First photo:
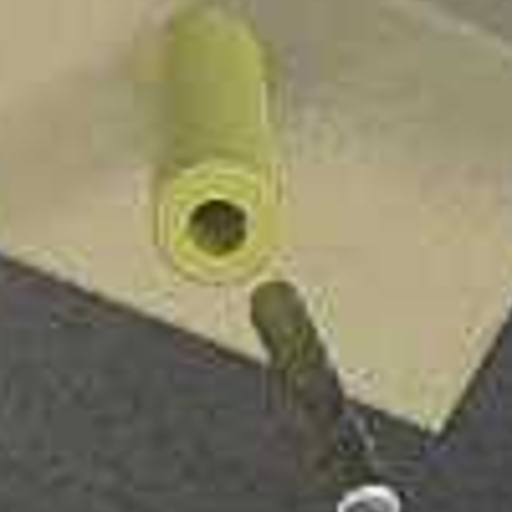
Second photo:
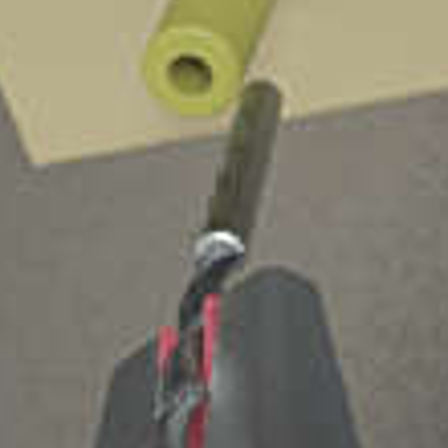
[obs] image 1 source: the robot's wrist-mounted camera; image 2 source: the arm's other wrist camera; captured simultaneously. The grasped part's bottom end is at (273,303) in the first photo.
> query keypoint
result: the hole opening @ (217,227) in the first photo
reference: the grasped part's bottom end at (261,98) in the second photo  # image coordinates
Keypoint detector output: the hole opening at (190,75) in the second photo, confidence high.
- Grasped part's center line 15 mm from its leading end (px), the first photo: (331,432)
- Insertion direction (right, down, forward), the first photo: [-0.11, -0.60, 0.79]
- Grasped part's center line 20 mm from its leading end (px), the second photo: (226,230)
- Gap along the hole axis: 0 mm
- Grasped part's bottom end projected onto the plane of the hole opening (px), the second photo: (262,96)
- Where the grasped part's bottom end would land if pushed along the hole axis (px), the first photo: (273,300)
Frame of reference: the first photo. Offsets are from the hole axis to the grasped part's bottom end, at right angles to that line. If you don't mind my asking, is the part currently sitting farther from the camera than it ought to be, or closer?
farther
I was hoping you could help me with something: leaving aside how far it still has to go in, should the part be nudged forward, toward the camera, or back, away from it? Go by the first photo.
forward
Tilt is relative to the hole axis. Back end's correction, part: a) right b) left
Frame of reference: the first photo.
b
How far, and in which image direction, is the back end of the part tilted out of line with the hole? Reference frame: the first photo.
8° to the right
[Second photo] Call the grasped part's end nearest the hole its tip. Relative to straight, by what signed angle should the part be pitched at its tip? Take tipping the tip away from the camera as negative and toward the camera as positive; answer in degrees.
+7°
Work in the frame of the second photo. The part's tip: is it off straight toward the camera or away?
Away, by 7°.
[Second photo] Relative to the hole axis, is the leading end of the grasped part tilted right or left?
Left
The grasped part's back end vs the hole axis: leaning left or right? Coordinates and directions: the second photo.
Right
